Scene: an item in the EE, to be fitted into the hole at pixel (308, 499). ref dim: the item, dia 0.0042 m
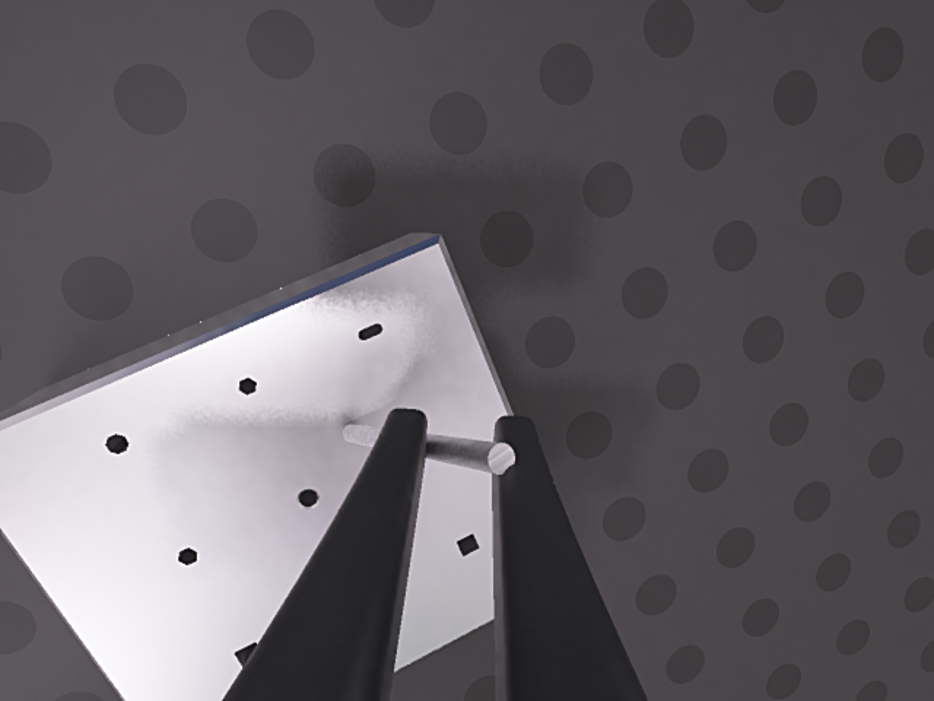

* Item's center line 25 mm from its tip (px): [389, 439]
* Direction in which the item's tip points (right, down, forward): [-0.47, 0.07, 0.88]
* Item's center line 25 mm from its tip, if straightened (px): [357, 476]
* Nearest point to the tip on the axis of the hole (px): [307, 506]
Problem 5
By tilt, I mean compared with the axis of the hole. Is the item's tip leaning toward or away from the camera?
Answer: It's leaning away from the camera.
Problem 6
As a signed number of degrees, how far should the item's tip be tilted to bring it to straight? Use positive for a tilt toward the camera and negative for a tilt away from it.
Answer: +15°
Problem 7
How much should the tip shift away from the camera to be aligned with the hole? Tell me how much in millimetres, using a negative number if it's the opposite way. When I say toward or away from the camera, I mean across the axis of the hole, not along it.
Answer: +17.5
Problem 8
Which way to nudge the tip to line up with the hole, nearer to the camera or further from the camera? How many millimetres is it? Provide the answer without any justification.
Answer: 17.5 mm further
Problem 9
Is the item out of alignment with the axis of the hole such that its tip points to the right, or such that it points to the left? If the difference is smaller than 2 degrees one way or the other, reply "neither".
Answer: Left
